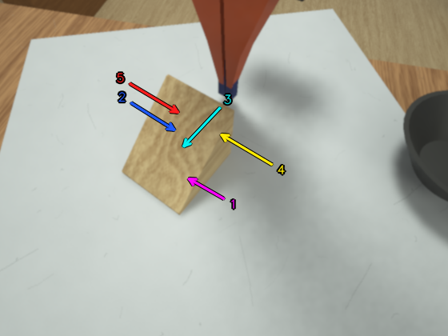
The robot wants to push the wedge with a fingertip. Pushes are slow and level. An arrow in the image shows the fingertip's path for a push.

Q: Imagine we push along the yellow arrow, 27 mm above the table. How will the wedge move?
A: It slides, and turns counterclockwise by about 10° (seen from above).
